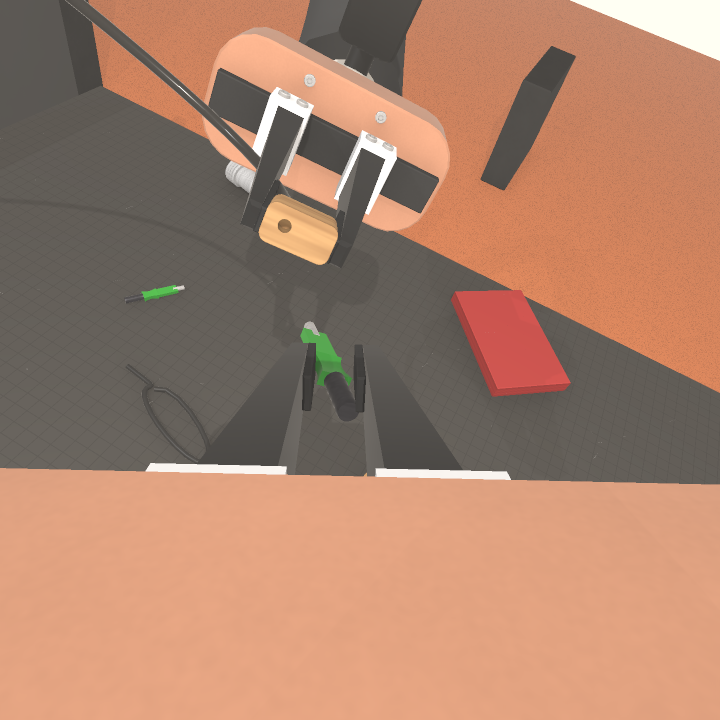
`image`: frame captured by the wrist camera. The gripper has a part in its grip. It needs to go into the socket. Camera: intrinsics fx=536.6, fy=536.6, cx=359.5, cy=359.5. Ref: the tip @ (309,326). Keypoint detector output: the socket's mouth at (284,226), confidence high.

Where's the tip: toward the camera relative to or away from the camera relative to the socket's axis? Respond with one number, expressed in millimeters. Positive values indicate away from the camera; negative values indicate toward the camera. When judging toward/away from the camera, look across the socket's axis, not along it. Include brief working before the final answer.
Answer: Tip at (309,326), socket at (284,226)
Gap along the axis ≈ 0.5 mm
Pushed straight in, it lands at (309,325)
Its miss has a component of 93.1 px away from the camera
Scale that way ≈ 3.21 px/mm
Offset = 93.1 / 3.21 = 29.0 mm
Answer: 29.0
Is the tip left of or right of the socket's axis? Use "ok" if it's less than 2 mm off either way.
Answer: right
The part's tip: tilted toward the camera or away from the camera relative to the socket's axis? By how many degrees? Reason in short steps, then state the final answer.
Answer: Tip at (309,326)
30 mm back along its center line: (330,372)
If it were straight, that would be at (306,367)
The difference has a component of 1.7 px away from the camera
At about 3.42 px/mm, that's 1.7 / 3.42 = 0.5 mm
Its tail end leans asin(0.5 / 30) = 1° that way, so its tip points toward the camera
Answer: toward, 1°
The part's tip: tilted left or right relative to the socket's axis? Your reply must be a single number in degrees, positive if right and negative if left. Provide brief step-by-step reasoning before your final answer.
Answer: Tip at (309,326)
30 mm back along its center line: (330,372)
If it were straight, that would be at (306,367)
The difference has a component of 25.1 px right
At about 3.79 px/mm, that's 25.1 / 3.79 = 6.6 mm
Its tail end leans asin(6.6 / 30) = 13° that way, so its tip points left
Answer: -13
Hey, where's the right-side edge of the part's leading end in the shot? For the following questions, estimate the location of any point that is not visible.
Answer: (314,327)
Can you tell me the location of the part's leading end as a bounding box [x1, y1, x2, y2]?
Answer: [303, 321, 314, 331]
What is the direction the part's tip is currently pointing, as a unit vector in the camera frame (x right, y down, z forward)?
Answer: [-0.27, -0.46, 0.85]
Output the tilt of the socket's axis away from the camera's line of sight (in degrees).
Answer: 12°
